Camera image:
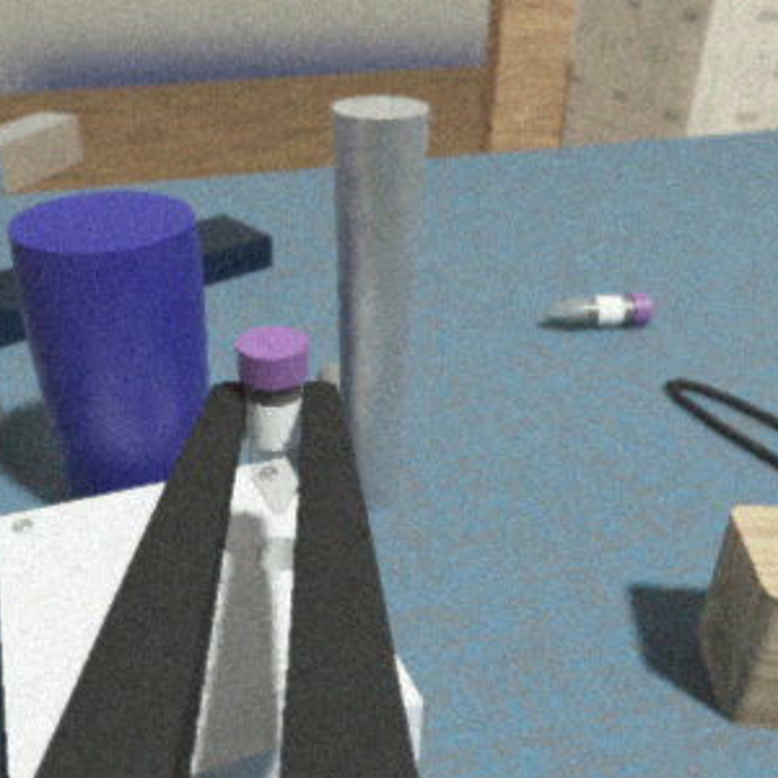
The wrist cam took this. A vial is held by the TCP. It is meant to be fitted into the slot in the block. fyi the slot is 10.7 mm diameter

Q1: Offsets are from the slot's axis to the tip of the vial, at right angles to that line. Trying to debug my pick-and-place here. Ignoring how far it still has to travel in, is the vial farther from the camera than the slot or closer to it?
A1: Closer
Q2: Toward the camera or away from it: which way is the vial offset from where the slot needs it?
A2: Toward
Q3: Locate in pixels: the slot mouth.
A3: (281, 553)
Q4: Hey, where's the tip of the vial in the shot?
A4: (279, 512)
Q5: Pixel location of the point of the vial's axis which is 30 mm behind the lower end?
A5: (273, 373)
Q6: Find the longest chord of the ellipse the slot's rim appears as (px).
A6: 52 px
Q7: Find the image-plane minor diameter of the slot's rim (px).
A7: 35 px
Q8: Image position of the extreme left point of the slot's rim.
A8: (255, 554)
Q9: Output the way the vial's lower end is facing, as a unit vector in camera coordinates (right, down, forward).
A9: [0.00, 0.86, 0.52]
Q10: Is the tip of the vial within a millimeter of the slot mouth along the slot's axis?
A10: no
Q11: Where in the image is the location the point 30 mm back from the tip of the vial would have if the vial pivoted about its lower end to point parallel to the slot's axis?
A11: (273, 373)
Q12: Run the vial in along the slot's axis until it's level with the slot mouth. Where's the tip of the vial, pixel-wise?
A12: (281, 571)
